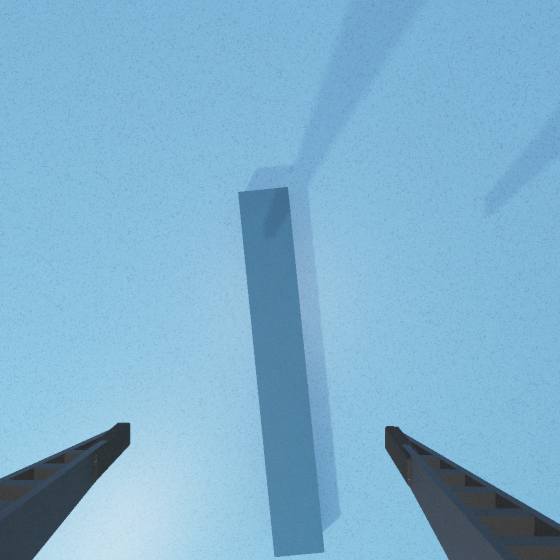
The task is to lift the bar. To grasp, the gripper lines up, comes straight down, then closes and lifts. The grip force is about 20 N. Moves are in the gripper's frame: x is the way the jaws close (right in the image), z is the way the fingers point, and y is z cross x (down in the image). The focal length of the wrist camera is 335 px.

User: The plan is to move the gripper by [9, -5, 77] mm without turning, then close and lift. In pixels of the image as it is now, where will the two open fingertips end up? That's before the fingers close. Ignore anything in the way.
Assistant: [197, 372] and [363, 374]

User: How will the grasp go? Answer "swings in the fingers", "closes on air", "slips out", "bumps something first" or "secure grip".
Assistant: closes on air

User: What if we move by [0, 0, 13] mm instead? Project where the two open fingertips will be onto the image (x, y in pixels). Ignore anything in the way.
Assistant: [143, 421] and [376, 424]

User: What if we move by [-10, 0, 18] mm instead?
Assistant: [126, 416] and [351, 419]

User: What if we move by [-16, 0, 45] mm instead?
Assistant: [138, 397] and [331, 399]

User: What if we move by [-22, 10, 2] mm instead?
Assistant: [83, 454] and [332, 458]

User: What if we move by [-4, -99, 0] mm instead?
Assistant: [125, 204] and [378, 207]

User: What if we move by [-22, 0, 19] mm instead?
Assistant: [103, 415] and [327, 418]

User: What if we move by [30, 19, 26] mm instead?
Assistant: [213, 449] and [428, 452]
